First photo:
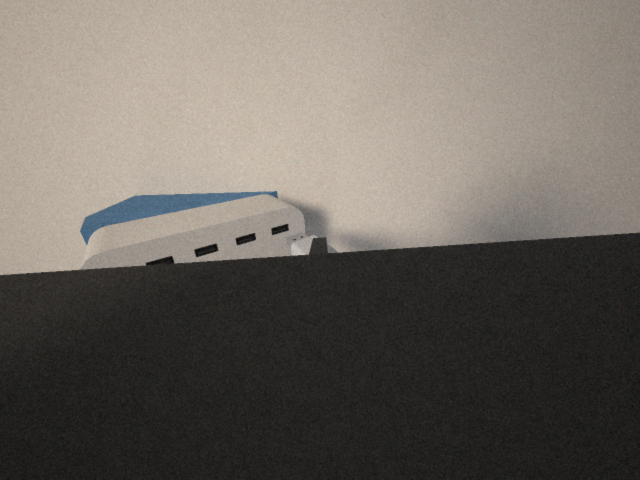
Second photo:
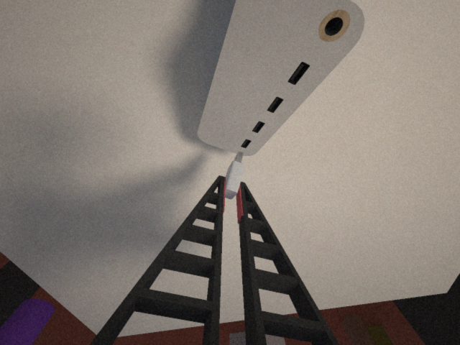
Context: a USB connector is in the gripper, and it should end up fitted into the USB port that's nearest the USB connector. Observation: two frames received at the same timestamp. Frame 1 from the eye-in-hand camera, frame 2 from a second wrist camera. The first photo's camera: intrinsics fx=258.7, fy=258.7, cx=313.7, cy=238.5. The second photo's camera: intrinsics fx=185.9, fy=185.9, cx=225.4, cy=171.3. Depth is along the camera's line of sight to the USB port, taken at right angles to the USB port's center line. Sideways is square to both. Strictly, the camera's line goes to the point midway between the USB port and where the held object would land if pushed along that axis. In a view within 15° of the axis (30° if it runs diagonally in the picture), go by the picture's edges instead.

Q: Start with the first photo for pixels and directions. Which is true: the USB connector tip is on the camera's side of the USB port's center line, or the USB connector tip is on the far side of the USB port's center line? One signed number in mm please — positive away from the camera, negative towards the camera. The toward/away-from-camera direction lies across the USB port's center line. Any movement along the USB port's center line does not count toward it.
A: 5.0
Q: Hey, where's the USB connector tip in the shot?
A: [294, 237]
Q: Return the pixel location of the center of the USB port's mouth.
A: [280, 229]
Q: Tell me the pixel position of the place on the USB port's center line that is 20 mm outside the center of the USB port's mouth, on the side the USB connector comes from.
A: [295, 239]
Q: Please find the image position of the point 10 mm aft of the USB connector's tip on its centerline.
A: [302, 244]
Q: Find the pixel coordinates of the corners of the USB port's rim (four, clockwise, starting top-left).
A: [271, 228], [288, 223], [288, 230], [271, 235]
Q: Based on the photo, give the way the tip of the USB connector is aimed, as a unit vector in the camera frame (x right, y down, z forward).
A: [-0.56, -0.41, 0.72]
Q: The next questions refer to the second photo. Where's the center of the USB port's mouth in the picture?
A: [245, 143]
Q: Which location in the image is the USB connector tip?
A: [239, 155]
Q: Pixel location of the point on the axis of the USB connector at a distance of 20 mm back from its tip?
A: [233, 175]
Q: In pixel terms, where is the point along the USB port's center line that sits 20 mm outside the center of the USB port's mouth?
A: [242, 163]
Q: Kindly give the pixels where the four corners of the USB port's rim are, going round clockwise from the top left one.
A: [246, 138], [251, 140], [245, 148], [240, 146]
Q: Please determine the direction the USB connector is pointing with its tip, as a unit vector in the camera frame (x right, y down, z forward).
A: [0.25, -0.84, 0.48]
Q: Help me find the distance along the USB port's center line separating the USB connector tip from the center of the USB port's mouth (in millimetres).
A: 11.1
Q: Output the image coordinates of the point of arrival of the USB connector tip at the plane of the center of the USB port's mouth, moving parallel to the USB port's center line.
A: [240, 145]
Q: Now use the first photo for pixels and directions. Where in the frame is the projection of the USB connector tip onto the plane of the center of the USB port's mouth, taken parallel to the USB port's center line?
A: [285, 232]
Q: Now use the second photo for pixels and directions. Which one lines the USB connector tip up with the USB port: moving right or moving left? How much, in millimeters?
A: 4.2 mm right
